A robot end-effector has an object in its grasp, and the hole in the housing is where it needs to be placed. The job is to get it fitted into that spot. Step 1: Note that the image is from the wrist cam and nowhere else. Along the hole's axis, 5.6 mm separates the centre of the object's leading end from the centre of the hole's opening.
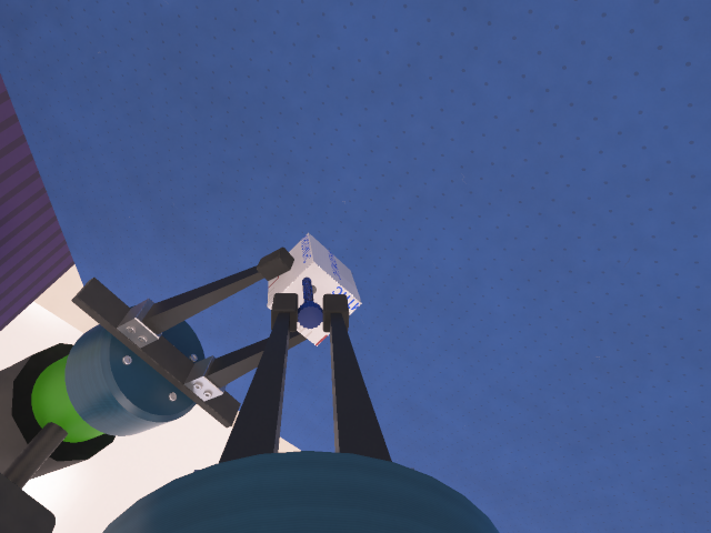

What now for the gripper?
Swing the object's tail end 3° toward the camera, pivoting on its tip. Shift the object 1 mm right and 7 mm away from the camera. Then guide it straight in.
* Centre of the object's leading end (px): (306, 281)
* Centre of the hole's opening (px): (311, 289)
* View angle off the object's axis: 26°
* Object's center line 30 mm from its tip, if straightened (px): (310, 313)
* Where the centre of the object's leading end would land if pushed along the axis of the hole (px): (306, 276)
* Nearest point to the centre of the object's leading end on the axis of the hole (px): (312, 295)
